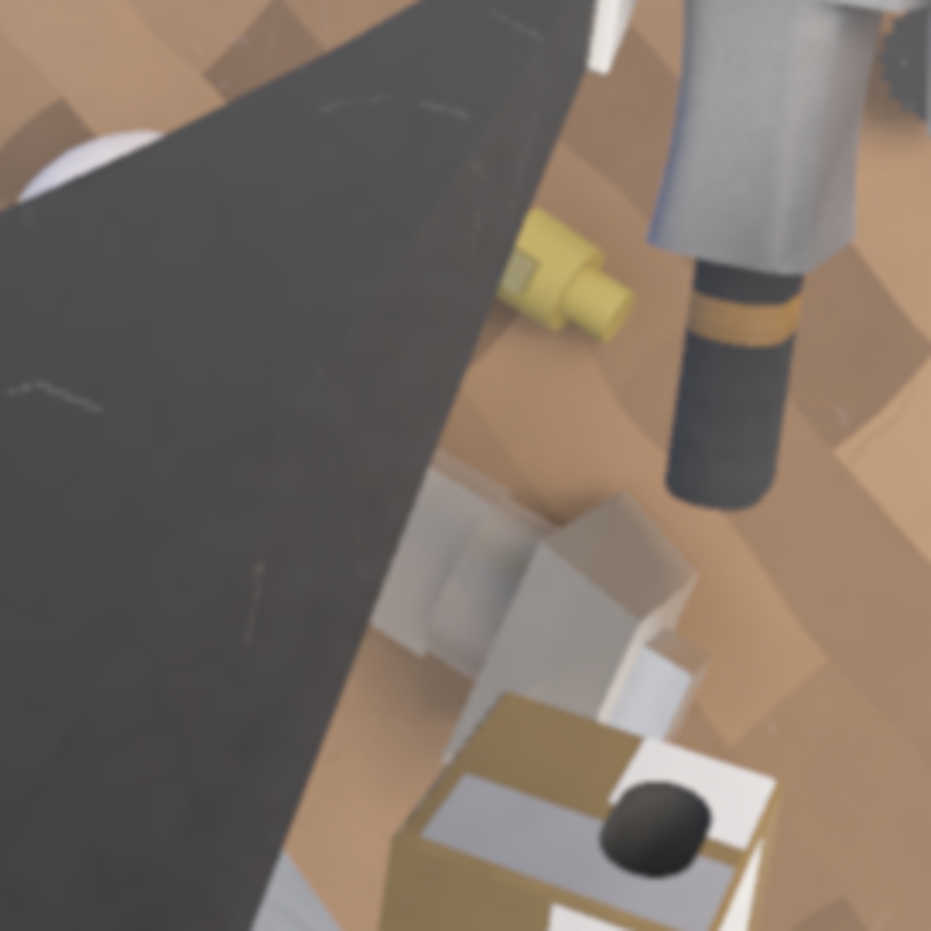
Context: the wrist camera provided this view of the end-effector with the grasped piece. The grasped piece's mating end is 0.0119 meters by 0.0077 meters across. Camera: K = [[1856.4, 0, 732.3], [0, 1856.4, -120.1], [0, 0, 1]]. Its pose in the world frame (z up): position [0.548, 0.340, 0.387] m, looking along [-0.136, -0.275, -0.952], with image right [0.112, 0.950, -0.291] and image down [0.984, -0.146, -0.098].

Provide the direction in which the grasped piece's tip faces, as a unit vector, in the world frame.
[0.96, -0.28, -0.06]
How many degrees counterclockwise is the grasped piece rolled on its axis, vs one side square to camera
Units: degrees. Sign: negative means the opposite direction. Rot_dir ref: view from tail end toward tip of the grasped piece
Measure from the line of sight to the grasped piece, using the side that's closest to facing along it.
-14
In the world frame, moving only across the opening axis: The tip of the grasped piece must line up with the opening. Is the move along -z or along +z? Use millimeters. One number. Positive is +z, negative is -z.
+2
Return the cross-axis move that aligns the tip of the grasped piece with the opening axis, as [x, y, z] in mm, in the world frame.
[0.4, 0.0, 1.7]
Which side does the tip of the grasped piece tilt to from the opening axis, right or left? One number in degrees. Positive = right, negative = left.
+2
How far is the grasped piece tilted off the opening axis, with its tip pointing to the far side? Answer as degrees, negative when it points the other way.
-9
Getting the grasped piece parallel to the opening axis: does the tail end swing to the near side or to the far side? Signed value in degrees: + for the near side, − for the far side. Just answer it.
+9
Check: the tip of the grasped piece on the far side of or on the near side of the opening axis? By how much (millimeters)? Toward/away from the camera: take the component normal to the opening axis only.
2 mm to the far side
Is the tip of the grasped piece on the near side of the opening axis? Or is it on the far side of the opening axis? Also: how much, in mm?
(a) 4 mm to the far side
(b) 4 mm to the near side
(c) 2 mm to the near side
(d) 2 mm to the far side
d
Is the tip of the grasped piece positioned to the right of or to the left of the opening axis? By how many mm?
0 mm
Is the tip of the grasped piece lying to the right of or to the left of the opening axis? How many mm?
0 mm
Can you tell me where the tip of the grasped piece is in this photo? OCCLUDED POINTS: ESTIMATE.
[719, 486]
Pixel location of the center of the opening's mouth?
[657, 827]
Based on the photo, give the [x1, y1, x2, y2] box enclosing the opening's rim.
[598, 779, 713, 879]
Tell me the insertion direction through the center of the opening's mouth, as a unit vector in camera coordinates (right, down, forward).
[-0.16, 0.97, 0.16]
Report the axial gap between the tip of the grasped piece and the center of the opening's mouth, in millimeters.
29
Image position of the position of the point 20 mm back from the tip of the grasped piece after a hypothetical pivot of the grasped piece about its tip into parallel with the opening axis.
[759, 249]
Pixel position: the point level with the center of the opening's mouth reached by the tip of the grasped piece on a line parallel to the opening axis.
[663, 814]
